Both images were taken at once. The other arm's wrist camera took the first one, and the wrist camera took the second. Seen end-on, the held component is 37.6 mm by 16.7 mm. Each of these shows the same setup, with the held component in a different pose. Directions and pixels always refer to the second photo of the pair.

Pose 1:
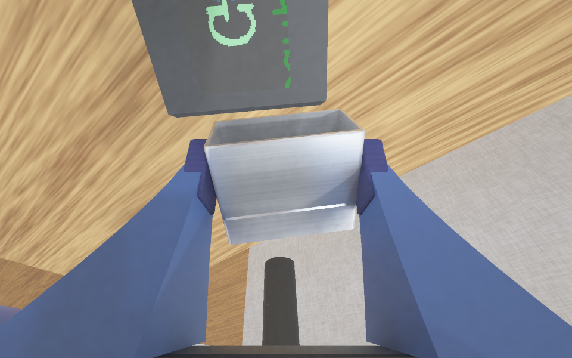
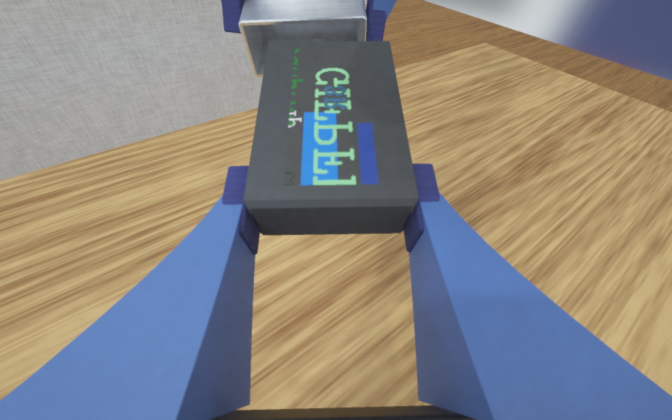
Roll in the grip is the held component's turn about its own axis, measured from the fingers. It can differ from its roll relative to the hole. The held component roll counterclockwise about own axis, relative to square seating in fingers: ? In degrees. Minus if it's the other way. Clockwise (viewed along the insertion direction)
0

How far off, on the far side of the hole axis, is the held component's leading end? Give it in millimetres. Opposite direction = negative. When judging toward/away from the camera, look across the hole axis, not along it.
0.2

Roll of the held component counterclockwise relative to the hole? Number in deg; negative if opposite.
-2

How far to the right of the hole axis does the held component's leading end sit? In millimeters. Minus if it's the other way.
8.2
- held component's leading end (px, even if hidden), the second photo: (329, 63)
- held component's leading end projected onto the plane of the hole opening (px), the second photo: (329, 52)
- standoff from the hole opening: 6.5 mm

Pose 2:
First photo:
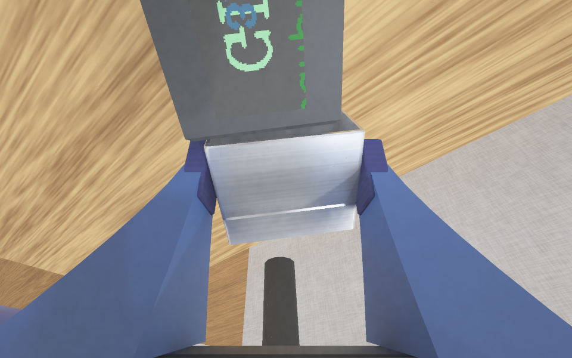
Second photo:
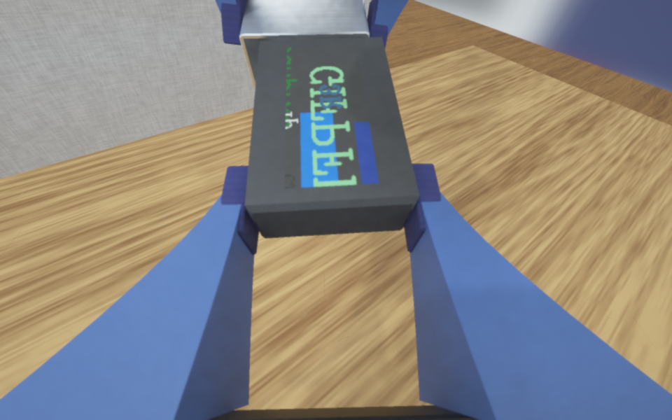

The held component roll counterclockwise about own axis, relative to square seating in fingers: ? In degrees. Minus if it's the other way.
0

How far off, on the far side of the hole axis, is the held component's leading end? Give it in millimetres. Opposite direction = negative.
-2.0

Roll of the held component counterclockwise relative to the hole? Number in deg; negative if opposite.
0

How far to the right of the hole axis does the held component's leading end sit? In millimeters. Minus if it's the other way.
5.0
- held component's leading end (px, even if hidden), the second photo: (322, 61)
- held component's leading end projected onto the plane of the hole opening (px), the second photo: (321, 58)
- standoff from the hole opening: 1.7 mm

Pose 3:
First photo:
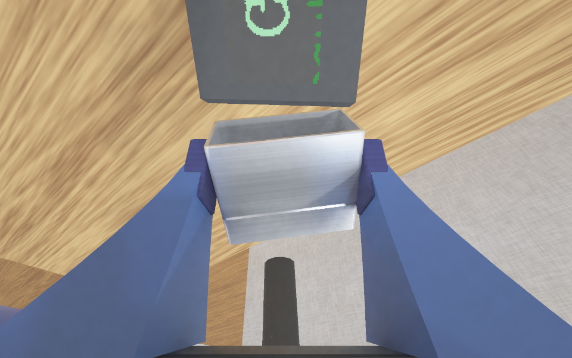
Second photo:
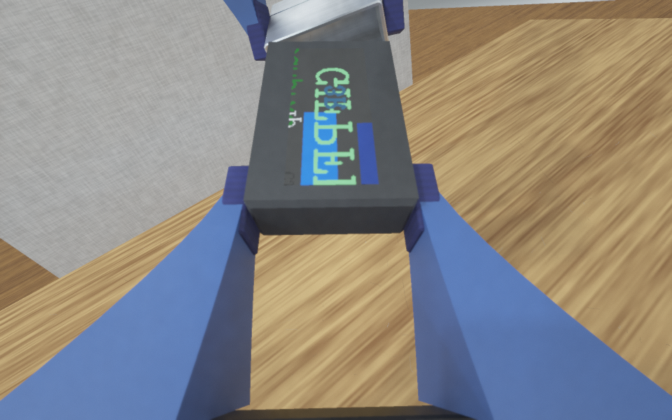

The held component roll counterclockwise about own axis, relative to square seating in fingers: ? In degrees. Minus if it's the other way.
0

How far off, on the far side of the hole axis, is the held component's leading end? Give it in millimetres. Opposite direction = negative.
-0.1

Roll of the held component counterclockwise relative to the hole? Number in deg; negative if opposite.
-18

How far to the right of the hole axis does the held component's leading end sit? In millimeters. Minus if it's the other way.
-0.2
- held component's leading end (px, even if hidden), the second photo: (329, 63)
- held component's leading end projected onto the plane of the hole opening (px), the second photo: (328, 53)
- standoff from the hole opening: 6.9 mm

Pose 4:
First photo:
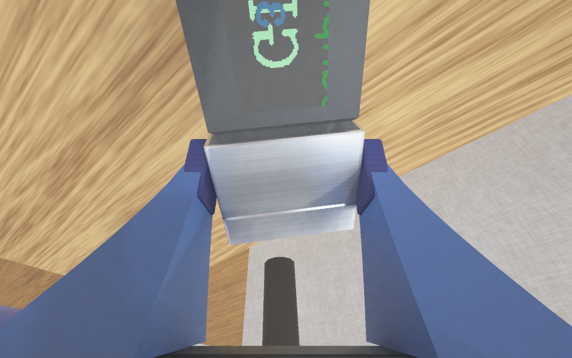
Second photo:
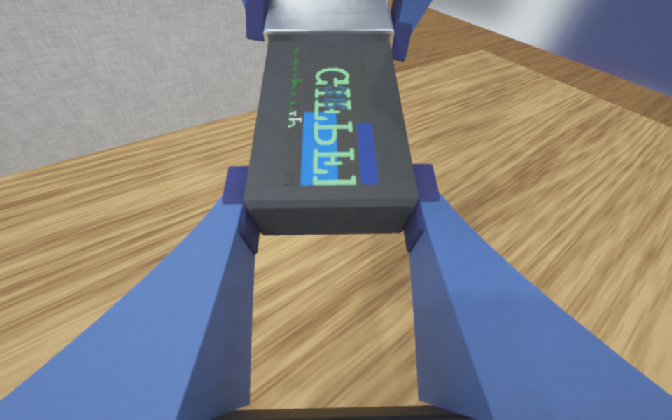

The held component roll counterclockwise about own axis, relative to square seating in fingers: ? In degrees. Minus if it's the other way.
0

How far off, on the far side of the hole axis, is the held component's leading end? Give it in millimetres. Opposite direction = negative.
0.0

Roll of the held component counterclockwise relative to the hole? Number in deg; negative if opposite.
0

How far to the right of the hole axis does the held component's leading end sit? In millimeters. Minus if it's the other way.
0.0
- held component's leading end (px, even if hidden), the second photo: (329, 63)
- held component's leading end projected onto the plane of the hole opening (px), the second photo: (329, 60)
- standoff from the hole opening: 1.8 mm

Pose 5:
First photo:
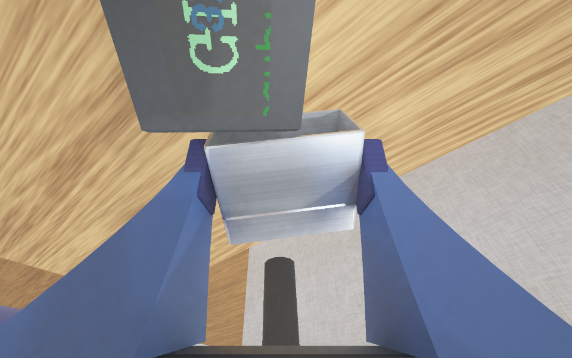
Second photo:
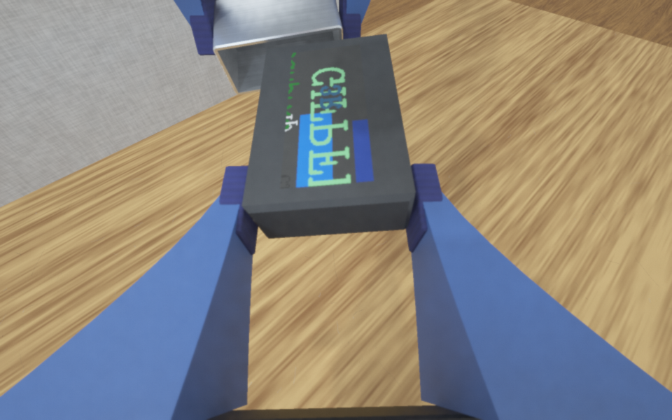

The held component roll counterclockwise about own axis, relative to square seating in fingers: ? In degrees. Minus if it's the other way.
7

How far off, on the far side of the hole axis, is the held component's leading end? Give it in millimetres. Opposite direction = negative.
-0.3

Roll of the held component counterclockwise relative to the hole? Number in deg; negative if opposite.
2

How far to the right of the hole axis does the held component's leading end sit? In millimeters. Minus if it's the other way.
15.0
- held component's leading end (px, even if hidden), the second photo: (329, 63)
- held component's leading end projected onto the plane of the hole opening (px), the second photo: (328, 57)
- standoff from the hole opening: 3.0 mm
